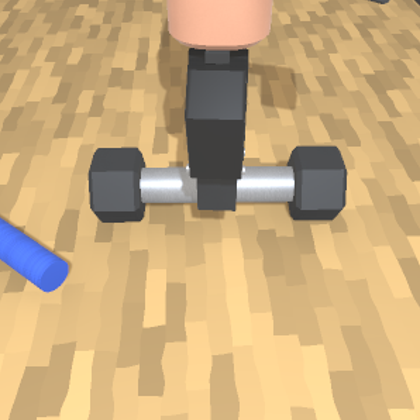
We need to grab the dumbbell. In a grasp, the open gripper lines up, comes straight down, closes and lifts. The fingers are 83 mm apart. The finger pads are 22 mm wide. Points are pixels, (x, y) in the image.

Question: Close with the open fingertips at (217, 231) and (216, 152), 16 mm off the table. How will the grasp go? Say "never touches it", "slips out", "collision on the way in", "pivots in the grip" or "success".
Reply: success
